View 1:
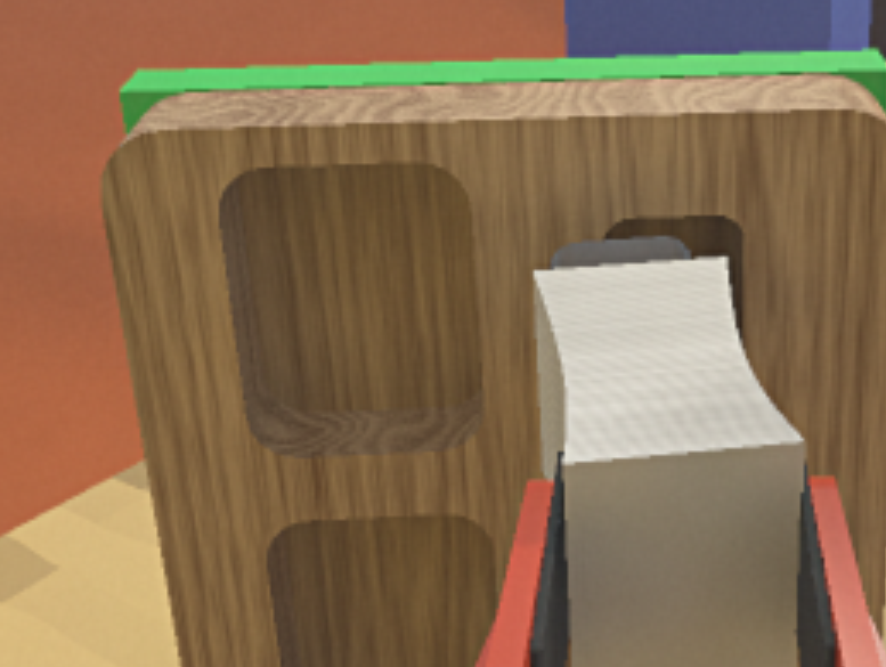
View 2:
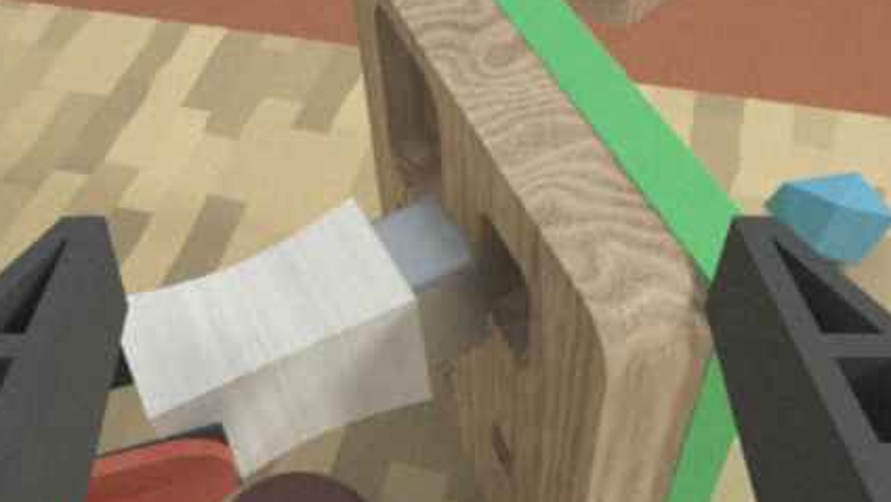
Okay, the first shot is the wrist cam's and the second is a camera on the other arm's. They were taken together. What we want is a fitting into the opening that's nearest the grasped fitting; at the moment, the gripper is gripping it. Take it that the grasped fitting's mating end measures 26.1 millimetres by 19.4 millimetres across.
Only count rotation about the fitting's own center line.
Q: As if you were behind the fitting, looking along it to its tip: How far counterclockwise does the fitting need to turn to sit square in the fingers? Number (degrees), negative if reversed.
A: 0.3
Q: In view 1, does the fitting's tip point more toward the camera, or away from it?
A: Away
